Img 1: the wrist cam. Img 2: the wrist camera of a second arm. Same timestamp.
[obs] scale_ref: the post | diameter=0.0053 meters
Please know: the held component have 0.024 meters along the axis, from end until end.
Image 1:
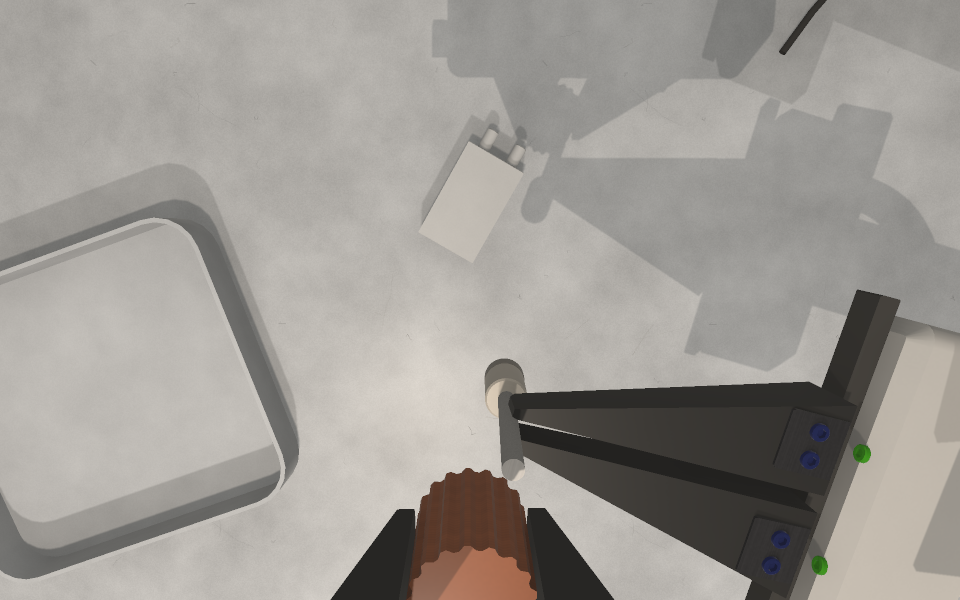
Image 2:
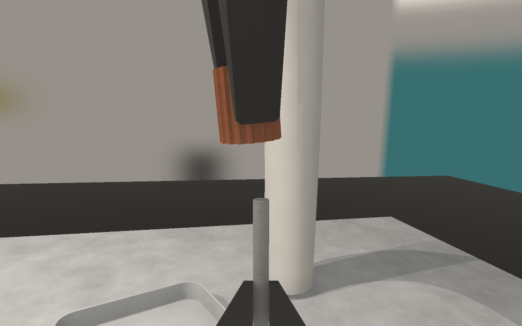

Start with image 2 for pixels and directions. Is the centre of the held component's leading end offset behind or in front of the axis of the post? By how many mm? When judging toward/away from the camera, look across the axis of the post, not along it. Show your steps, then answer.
Image 2: leading end at (250, 139), post at (261, 199)
Image 1: leading end at (471, 516), post at (513, 470)
Let g be the gap along the axis, d the offset away from image 2's camera, and s the offset to the right in image 2
s ≈ -3.3 mm
In image 2 it looks 20.3 mm out along the axis: 0.97 g + 0.25 d = 20.3
In image 1 it looks -9.0 mm across the axis (right is positive): -0.94 d + 0.34 s = -9.0
Solving: g = 18.8 mm, d = 8.4 mm
=> 8.4 mm behind
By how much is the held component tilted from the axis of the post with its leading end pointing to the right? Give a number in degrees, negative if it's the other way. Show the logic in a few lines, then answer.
Leading end at (250, 139)
10 mm back along its center line: (248, 110)
If it were straight, that would be at (250, 109)
The difference has a component of 2.3 px to the left
At about 2.99 px/mm, that's 2.3 / 2.99 = 0.8 mm
Its back end leans asin(0.8 / 10) = 5° that way, so its leading end points to the right
=> 5
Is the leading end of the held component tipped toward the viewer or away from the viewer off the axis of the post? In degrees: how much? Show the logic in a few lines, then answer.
If it were straight, the held component would be seen about 86° from end-on
It's seen about 83° from end-on
Its back end leans 86 - 83 = 3° toward the viewer, so its leading end points away from the viewer
=> 3° away
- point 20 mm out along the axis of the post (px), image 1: (517, 513)
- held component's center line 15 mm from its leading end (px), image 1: (471, 567)
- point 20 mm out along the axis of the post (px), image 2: (261, 137)
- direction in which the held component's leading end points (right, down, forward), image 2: [0.08, 0.98, 0.19]
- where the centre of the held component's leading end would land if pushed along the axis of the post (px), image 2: (251, 193)
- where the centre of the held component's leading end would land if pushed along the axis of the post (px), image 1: (473, 474)
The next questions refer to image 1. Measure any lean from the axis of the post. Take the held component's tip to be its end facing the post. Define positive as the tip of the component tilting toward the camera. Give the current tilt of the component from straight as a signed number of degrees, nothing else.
5
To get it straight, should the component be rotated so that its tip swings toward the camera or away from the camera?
Away from the camera
